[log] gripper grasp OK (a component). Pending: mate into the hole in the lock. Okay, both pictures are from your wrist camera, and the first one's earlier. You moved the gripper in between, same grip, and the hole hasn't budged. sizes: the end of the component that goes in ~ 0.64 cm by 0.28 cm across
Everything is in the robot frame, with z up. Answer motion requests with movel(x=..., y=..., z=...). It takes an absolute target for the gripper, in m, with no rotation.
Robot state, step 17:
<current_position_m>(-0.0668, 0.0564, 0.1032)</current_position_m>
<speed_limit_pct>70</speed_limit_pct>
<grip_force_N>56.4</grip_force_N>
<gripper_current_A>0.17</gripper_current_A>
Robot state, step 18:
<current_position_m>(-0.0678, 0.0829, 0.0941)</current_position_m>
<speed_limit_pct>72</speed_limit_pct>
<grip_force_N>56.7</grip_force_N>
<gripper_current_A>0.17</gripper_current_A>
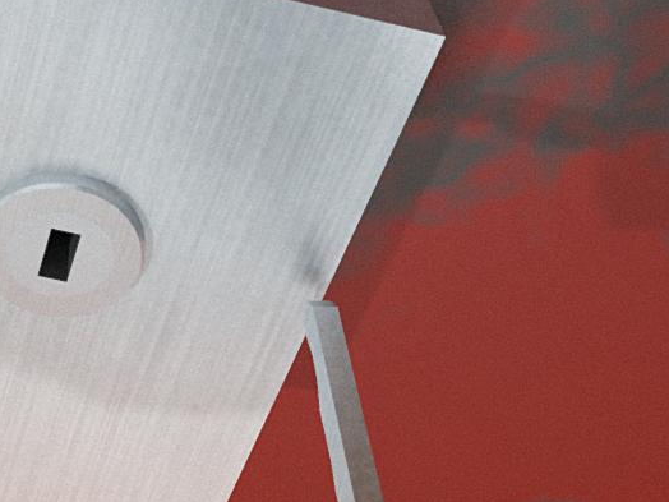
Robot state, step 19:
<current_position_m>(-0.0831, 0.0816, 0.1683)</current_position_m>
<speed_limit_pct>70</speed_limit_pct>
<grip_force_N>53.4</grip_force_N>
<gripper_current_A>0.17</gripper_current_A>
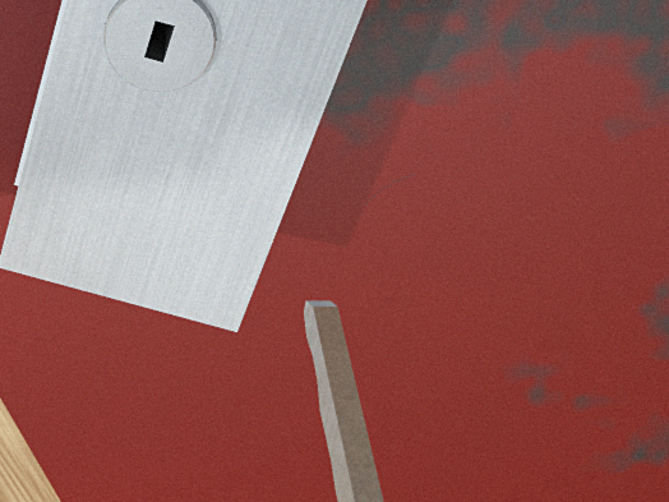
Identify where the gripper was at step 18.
(-0.0678, 0.0829, 0.0941)
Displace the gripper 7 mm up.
movel(x=-0.0831, y=0.0816, z=0.1753)
